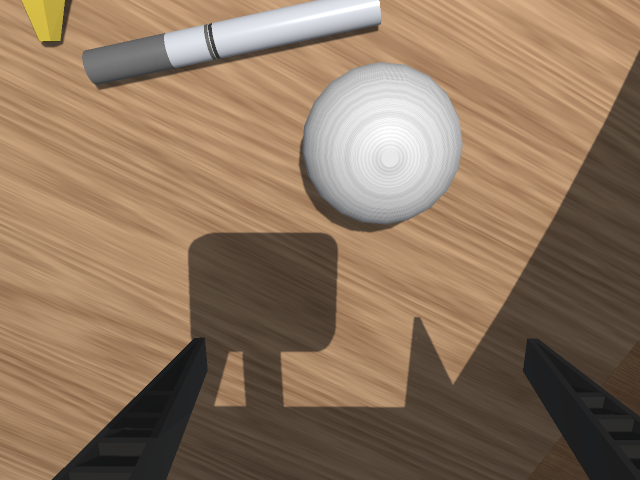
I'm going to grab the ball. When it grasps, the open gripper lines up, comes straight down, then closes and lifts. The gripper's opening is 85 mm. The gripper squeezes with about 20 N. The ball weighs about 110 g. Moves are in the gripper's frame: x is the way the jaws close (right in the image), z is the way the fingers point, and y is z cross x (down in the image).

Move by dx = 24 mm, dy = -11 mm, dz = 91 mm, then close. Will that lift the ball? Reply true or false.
false
